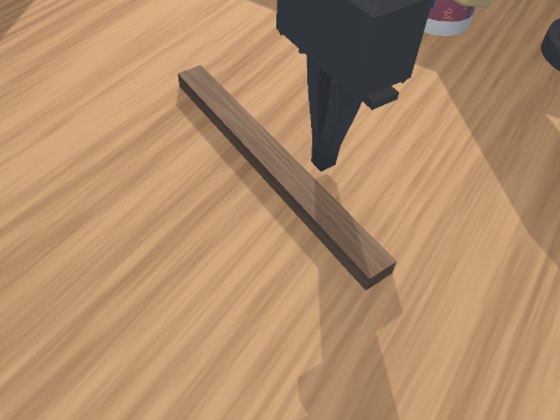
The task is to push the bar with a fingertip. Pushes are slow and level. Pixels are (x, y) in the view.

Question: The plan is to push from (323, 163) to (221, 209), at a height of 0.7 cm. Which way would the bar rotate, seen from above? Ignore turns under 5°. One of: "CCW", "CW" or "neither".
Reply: CW
